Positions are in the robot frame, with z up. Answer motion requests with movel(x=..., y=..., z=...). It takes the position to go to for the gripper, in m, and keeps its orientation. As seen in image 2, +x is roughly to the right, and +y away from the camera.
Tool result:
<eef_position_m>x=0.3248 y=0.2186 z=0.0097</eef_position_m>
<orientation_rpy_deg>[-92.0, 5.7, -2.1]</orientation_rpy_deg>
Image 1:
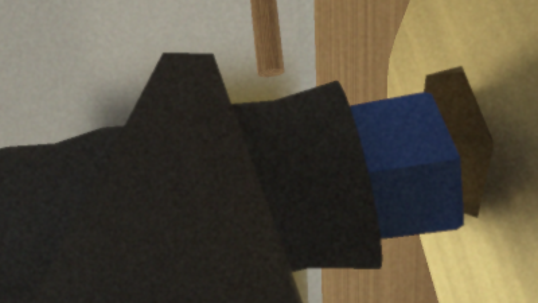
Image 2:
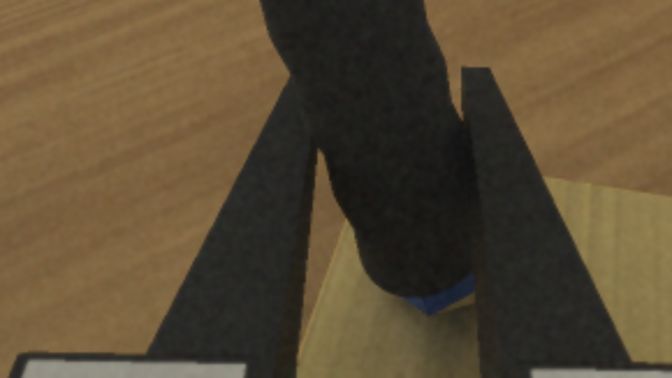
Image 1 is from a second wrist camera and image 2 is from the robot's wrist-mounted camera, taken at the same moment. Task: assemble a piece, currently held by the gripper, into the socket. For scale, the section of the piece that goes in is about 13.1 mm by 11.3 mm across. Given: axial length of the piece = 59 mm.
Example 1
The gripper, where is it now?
x=0.3248 y=0.2186 z=0.0097

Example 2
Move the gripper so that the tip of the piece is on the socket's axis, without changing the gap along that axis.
movel(x=0.3253, y=0.2202, z=0.0097)

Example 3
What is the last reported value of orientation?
[-92.0, 5.7, -2.1]
